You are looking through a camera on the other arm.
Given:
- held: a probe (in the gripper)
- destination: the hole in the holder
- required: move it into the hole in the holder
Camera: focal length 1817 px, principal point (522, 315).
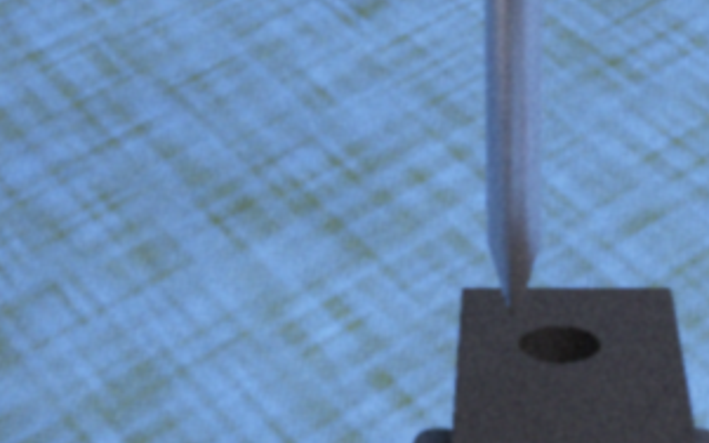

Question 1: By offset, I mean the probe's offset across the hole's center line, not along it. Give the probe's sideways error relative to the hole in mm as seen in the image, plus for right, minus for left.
-4 mm
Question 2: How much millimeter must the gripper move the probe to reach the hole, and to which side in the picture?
4 mm to the right
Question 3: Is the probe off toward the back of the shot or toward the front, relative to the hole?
Toward the back
